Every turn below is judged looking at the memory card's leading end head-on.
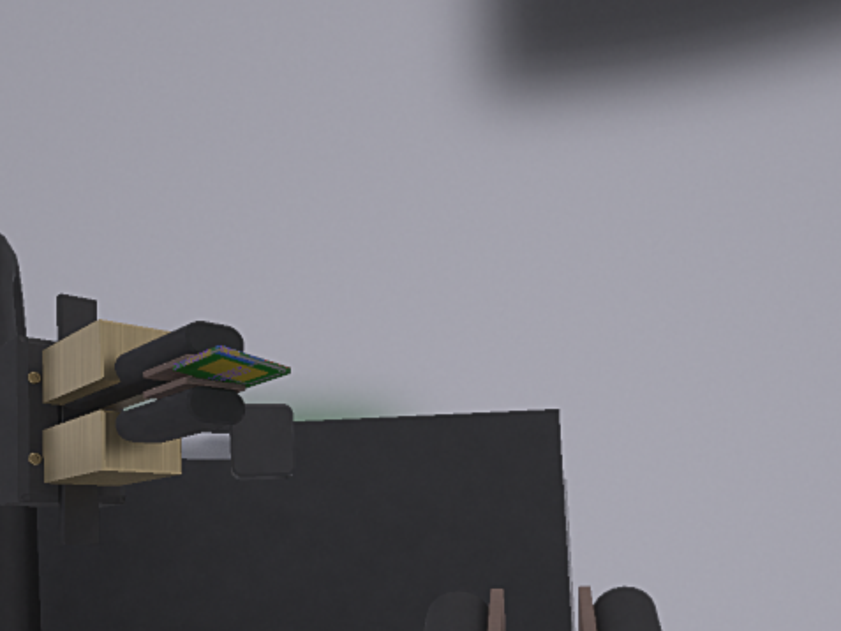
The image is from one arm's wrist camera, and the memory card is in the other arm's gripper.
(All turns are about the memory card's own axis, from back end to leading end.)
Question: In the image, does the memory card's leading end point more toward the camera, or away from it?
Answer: Toward

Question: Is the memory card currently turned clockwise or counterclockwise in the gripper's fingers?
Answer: Clockwise

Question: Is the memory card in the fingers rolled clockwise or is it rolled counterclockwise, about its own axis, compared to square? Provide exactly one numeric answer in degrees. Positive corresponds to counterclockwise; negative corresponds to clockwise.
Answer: -8
